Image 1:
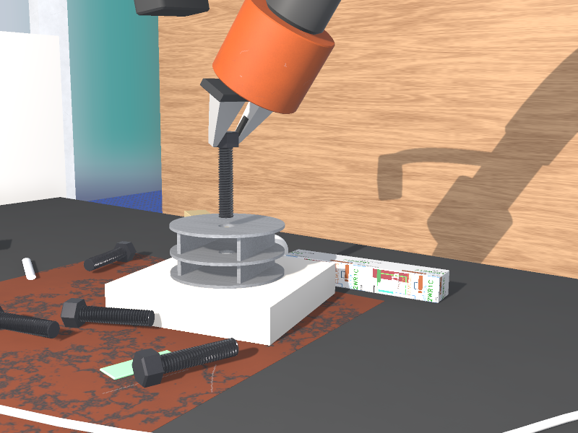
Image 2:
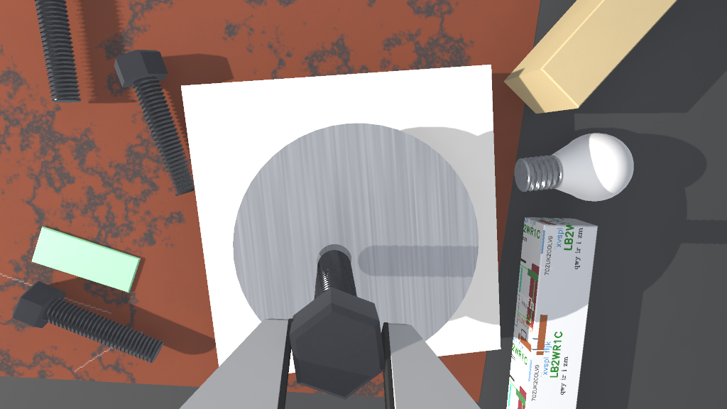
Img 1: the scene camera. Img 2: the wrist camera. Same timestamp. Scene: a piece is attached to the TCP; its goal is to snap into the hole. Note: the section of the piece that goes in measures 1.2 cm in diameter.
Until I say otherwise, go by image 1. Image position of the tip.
(226, 216)

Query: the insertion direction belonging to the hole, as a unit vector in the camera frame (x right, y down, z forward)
[-0.01, 0.98, 0.18]

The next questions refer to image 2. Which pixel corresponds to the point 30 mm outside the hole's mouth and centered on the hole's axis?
(336, 288)

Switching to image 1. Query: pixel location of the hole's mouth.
(226, 225)

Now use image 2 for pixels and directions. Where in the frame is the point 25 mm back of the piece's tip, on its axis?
(335, 289)

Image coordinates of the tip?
(334, 265)

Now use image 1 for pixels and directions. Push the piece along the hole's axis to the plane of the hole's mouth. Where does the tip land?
(226, 225)

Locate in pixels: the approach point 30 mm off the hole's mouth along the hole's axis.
(226, 187)

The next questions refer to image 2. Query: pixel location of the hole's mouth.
(334, 261)

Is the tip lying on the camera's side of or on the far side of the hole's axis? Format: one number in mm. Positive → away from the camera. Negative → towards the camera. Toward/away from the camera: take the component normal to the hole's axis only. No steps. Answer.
-0.3

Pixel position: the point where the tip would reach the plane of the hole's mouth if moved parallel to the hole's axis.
(333, 260)

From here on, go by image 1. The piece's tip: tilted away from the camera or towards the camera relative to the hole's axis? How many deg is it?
0.1° away

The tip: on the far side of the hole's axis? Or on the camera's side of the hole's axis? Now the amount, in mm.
0.0 mm
